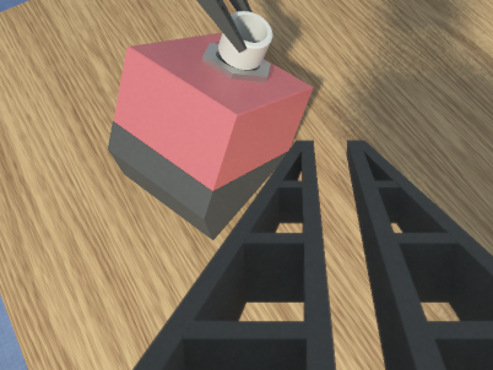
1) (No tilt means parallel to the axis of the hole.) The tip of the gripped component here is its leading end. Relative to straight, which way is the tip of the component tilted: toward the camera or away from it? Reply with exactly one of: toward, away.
away
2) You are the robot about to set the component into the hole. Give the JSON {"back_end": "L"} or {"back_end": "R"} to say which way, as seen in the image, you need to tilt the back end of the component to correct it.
{"back_end": "L"}
